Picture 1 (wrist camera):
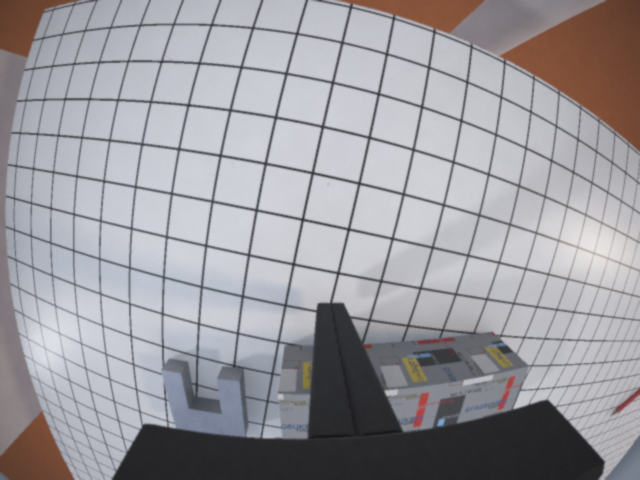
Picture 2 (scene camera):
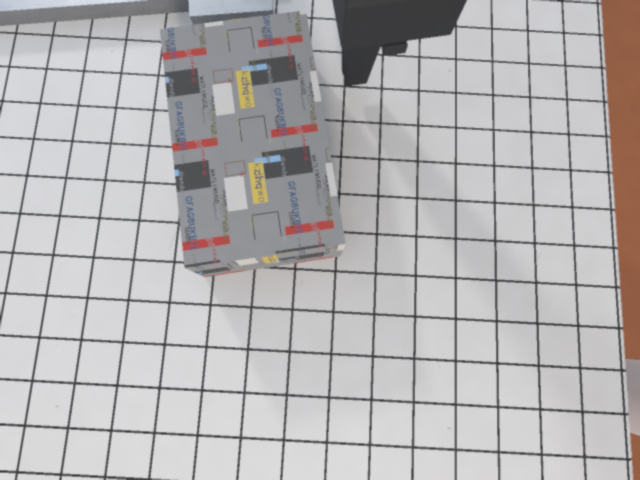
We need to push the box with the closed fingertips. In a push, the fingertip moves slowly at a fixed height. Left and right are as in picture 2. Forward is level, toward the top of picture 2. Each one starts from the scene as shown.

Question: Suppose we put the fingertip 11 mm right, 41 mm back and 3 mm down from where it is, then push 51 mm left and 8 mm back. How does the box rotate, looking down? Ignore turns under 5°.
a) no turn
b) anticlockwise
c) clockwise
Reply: a

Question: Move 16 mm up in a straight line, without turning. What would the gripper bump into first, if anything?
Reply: Nothing

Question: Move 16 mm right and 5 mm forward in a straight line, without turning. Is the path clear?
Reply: Yes

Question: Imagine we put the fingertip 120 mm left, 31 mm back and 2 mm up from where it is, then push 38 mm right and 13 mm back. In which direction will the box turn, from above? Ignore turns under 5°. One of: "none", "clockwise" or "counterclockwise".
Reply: none

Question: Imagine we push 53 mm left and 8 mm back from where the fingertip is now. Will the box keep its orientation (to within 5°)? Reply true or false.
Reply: false

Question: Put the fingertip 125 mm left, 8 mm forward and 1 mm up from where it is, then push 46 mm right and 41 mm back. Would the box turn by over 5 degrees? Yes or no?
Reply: Yes

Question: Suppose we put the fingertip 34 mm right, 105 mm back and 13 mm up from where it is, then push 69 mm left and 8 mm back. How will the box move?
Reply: It slides, and turns clockwise by about 20° (seen from above).

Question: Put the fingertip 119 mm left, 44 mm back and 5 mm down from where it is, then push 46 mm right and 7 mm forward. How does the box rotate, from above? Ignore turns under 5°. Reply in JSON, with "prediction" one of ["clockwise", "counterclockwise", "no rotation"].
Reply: {"prediction": "clockwise"}
